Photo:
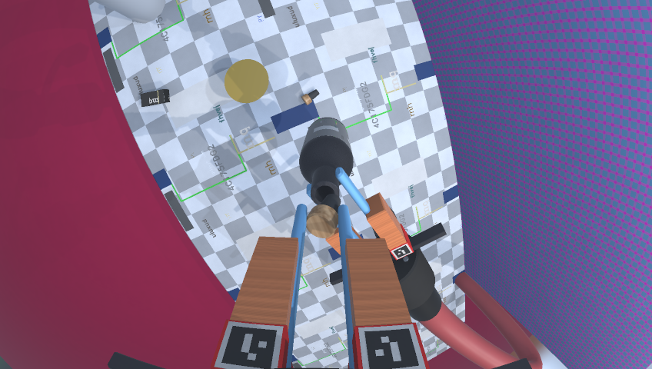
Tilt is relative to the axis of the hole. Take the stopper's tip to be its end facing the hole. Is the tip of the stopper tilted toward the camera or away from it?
toward

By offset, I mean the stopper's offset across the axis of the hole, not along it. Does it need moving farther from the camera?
Yes.

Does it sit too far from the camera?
No.

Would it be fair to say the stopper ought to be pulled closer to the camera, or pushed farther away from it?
pushed

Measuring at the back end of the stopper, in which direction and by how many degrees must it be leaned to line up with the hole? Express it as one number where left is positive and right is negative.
-16.0°

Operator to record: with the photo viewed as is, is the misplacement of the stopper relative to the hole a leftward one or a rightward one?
Rightward

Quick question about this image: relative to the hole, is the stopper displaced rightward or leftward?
It's displaced rightward.

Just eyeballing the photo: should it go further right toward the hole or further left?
It should go further left.
